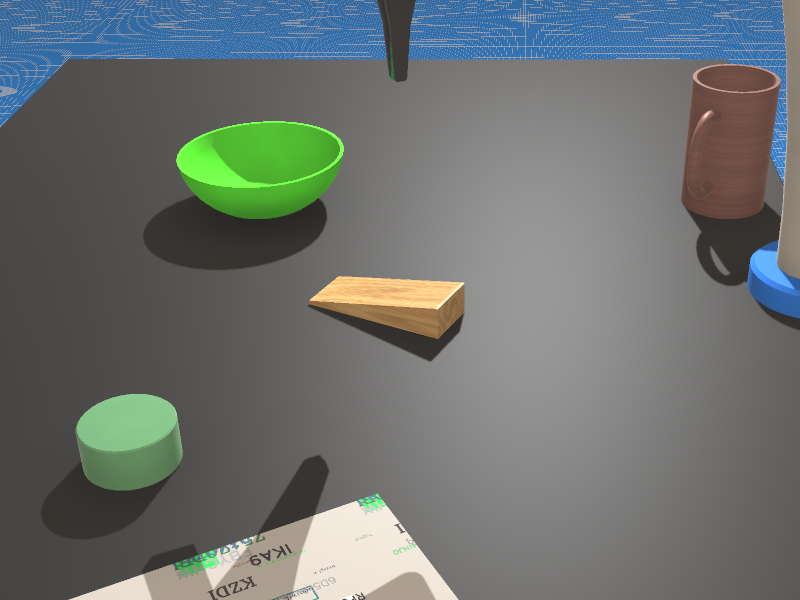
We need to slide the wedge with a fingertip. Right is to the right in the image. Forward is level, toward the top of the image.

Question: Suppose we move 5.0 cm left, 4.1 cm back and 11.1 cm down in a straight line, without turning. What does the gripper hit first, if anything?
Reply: Nothing
